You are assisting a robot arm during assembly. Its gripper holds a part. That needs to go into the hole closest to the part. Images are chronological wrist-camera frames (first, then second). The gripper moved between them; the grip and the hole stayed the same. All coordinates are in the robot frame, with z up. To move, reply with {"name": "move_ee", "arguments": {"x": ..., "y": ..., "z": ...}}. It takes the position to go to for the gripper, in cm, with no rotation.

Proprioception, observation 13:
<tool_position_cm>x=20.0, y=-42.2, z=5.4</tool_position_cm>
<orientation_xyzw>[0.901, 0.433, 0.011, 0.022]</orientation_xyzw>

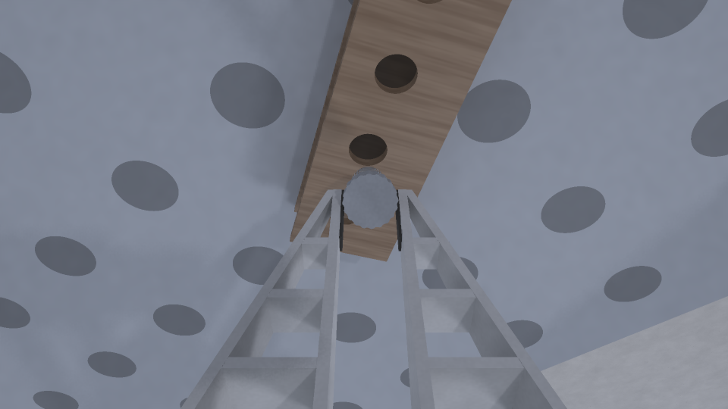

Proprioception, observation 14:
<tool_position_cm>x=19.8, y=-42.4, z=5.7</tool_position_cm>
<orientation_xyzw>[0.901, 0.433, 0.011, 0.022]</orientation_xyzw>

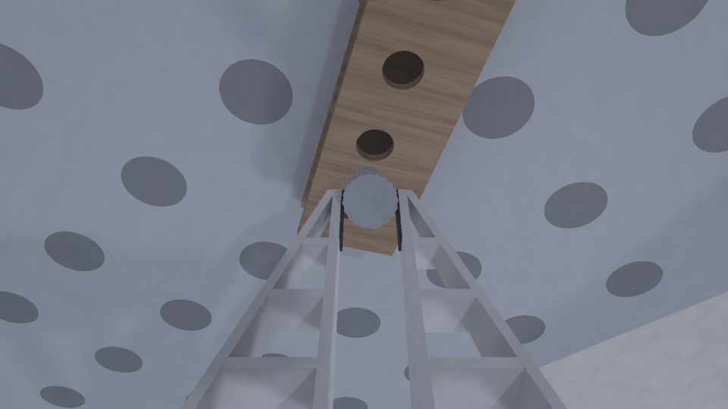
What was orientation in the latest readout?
[0.901, 0.433, 0.011, 0.022]

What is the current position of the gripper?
x=19.8, y=-42.4, z=5.7

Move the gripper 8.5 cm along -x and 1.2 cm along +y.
{"name": "move_ee", "arguments": {"x": 11.3, "y": -41.2, "z": 5.7}}

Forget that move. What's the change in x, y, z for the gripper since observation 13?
x=-0.2, y=-0.2, z=0.3

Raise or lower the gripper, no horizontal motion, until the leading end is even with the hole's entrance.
{"name": "move_ee", "arguments": {"x": 19.8, "y": -42.4, "z": 4.3}}
